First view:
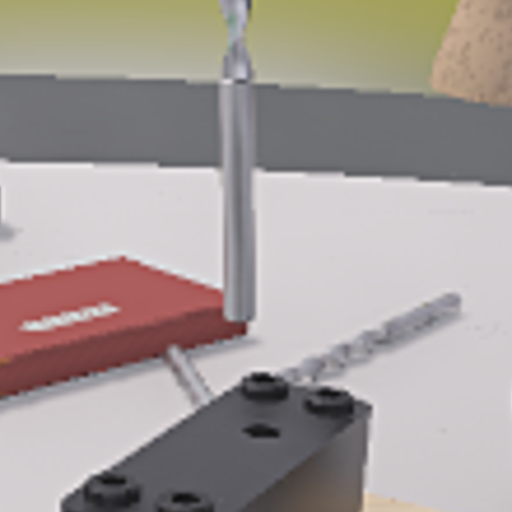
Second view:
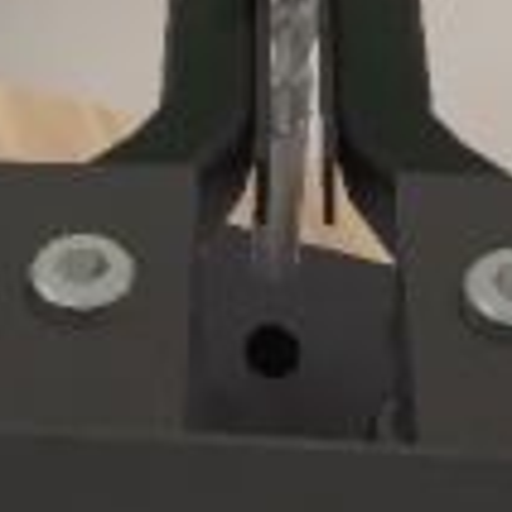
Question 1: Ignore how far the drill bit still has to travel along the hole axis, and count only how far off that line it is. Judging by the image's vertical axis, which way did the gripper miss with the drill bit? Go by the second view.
Up
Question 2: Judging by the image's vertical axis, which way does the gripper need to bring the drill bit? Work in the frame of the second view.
Down
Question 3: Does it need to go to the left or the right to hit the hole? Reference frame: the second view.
left
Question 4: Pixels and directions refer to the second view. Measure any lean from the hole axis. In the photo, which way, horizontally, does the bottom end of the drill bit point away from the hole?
Left
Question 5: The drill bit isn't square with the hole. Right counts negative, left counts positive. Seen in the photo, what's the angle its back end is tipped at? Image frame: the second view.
-2°
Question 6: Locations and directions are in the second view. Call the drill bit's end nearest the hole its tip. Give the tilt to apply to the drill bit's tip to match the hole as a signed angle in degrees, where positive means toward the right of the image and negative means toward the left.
+2°
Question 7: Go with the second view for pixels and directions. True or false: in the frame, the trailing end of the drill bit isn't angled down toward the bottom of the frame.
True
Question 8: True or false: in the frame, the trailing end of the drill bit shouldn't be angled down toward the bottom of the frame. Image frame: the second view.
False
